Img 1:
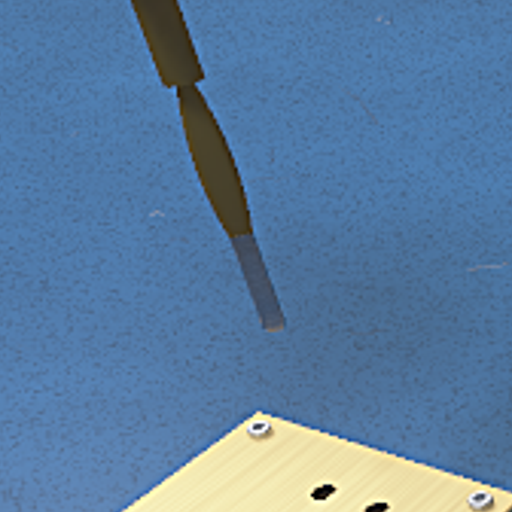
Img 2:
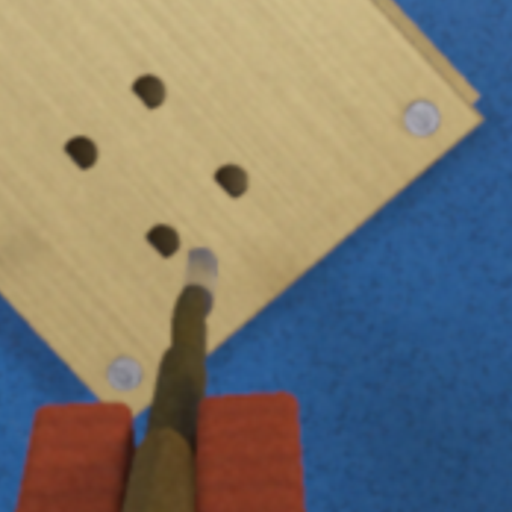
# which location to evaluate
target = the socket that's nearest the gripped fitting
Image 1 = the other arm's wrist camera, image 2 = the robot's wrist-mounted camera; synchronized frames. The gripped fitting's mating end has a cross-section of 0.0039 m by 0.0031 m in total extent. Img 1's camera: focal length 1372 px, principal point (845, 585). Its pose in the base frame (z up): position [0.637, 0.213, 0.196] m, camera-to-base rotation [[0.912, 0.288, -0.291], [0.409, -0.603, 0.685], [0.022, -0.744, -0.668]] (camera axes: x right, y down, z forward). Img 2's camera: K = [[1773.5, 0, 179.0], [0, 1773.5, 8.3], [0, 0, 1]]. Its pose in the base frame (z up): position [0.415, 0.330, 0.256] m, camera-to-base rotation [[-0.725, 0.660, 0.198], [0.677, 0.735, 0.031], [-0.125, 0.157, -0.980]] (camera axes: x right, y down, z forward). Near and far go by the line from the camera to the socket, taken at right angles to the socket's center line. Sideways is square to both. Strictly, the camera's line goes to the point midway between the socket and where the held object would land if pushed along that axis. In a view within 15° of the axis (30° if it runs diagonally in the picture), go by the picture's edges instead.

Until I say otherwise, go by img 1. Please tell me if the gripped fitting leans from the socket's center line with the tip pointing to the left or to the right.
right
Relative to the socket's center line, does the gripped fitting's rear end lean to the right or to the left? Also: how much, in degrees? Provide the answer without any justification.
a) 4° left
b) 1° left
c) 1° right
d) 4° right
a
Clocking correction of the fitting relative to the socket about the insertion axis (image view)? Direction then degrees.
CCW 39 deg
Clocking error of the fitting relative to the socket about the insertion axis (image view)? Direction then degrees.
CW 39 deg
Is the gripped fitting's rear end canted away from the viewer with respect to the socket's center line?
yes
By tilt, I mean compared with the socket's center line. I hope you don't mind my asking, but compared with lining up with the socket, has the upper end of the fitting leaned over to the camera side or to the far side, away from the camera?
Far side
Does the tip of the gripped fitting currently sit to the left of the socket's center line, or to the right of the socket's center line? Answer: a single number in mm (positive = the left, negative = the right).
0.1
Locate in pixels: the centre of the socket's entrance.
(324, 492)
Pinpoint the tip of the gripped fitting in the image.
(275, 329)
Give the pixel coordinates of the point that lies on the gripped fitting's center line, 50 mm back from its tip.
(163, 24)
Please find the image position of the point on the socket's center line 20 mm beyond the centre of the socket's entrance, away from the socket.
(298, 403)
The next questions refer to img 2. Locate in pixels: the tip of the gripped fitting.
(200, 261)
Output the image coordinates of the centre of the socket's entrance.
(230, 181)
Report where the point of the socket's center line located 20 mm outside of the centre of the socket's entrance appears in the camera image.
(214, 224)
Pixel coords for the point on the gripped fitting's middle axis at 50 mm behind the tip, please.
(177, 407)
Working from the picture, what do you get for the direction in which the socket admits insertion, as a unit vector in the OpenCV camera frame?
[0.13, -0.16, 0.98]
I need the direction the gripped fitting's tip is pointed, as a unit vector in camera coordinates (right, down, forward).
[0.05, -0.09, 0.99]
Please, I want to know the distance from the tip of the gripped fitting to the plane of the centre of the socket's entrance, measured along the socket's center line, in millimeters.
34.9 mm
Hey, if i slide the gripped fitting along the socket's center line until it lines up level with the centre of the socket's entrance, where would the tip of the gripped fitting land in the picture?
(231, 180)
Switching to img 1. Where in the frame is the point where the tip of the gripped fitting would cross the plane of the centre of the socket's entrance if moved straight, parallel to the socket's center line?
(323, 492)
